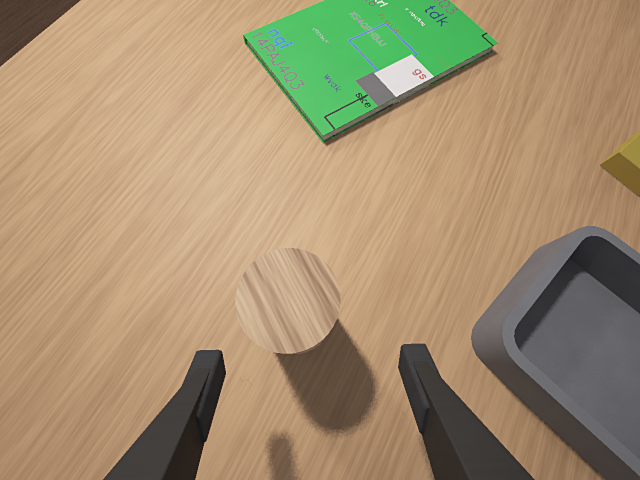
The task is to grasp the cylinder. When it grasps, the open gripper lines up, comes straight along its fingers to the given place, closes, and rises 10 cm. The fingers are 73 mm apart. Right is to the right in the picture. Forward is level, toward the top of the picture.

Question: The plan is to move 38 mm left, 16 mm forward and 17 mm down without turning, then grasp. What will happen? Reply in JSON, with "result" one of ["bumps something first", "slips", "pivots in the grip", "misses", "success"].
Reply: {"result": "bumps something first"}

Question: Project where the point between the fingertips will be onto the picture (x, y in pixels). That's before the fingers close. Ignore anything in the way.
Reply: (233, 323)
